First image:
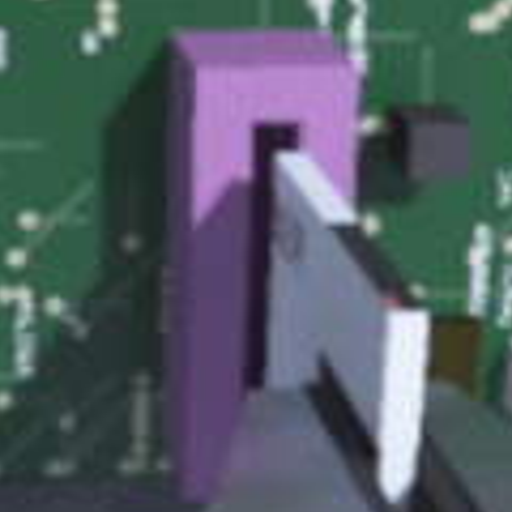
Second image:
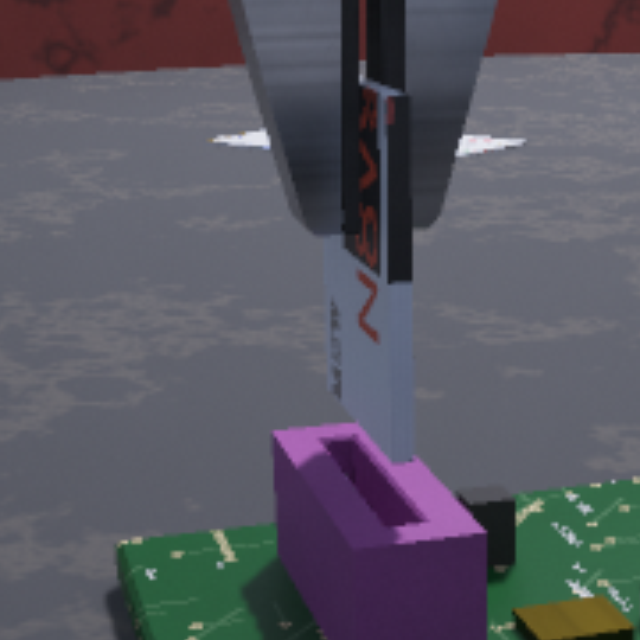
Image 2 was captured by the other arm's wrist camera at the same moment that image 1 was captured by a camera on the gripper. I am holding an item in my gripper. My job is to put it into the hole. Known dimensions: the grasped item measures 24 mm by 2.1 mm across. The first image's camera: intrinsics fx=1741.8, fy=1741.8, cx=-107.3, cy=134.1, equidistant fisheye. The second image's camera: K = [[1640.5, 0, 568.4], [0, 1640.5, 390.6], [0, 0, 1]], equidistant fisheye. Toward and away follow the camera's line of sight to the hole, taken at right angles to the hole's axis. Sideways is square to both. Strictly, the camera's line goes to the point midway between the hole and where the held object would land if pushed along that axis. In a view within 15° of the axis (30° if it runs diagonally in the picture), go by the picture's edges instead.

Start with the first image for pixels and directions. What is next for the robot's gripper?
It's lined up and straight, so guide it straight in.
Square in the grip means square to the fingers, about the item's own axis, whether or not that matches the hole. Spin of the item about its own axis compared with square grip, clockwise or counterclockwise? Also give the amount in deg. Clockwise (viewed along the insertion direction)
0°
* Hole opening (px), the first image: (270, 290)
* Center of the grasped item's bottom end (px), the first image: (284, 316)
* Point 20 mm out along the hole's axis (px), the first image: (326, 394)
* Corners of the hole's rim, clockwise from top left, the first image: (253, 125), (299, 124), (284, 445), (241, 447)
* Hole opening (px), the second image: (369, 477)
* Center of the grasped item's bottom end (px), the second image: (368, 423)
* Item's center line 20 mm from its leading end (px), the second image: (363, 213)
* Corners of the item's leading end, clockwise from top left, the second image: (327, 390), (347, 388), (415, 462), (391, 465)
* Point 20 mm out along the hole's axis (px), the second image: (364, 270)
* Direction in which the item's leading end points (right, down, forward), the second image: [-0.01, 0.96, 0.29]
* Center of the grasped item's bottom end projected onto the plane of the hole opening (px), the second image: (369, 477)
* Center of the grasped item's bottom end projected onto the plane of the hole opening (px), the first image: (270, 291)
